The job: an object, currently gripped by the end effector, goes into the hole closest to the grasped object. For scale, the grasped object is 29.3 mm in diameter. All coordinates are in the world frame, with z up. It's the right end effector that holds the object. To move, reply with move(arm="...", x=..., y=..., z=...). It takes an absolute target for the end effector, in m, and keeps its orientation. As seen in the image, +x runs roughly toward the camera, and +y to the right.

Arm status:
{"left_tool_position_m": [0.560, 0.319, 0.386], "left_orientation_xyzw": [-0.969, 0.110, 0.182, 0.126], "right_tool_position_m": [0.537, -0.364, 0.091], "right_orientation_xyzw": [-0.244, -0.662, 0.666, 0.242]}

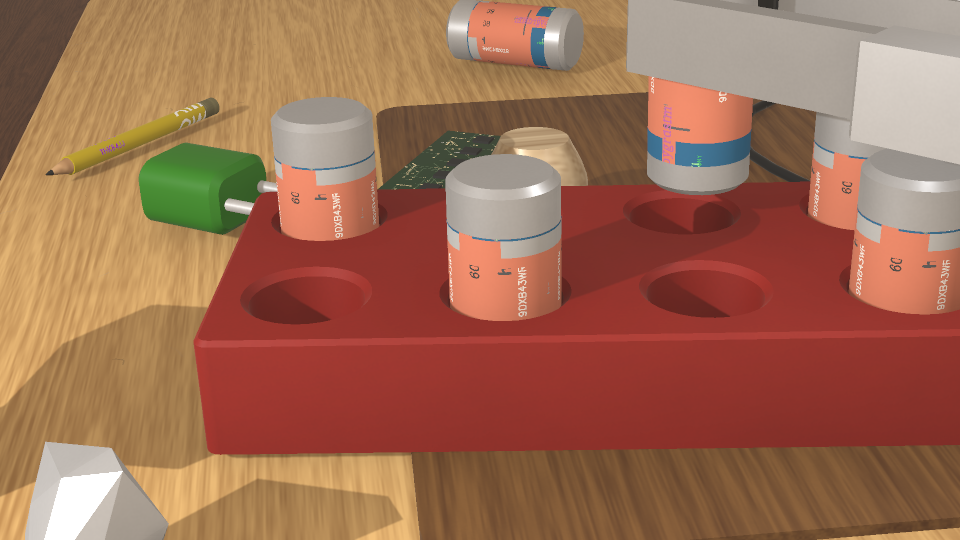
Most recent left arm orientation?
[-0.969, 0.110, 0.182, 0.126]
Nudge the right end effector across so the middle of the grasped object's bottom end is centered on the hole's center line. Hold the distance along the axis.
move(arm="right", x=0.535, y=-0.368, z=0.091)
